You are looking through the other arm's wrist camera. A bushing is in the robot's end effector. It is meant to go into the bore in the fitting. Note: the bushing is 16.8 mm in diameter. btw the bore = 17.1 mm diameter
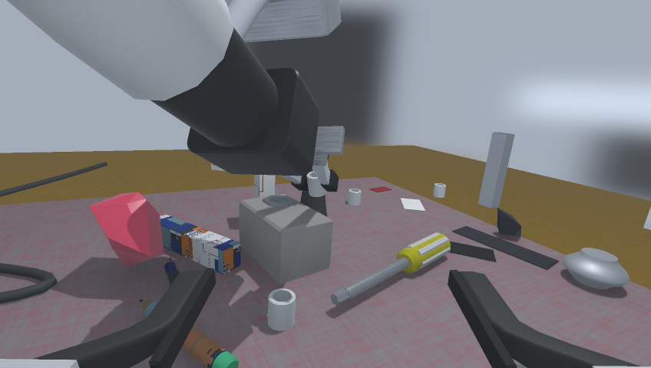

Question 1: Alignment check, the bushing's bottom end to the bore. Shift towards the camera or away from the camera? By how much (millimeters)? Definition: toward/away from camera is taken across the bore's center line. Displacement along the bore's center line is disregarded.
Can't tell exactly from this view: somewhere between 7 mm towards and 5 mm away. I'd look again from closer, or from another side.
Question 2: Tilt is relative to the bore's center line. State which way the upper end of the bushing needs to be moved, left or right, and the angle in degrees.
Right, 10 degrees
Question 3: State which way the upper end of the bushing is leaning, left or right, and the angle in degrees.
Left, 10 degrees
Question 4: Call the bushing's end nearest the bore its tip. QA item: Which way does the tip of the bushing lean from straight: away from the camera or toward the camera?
The tip leans 10° away from the camera.
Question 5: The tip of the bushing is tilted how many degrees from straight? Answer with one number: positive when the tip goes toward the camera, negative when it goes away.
-10°
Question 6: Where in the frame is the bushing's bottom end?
(318, 192)
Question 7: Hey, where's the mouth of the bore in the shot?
(279, 199)
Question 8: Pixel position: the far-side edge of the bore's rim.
(279, 196)
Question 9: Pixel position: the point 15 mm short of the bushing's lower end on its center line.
(316, 177)
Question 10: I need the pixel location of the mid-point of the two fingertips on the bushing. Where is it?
(318, 183)
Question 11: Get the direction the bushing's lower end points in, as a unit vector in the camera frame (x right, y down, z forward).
[0.10, 0.89, 0.44]
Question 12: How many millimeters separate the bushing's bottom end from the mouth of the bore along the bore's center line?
7 mm
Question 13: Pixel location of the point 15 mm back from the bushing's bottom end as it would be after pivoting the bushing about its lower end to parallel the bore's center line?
(319, 176)
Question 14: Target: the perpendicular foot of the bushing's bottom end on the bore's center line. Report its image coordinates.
(279, 192)
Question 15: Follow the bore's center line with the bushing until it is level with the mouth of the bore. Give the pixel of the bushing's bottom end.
(317, 199)
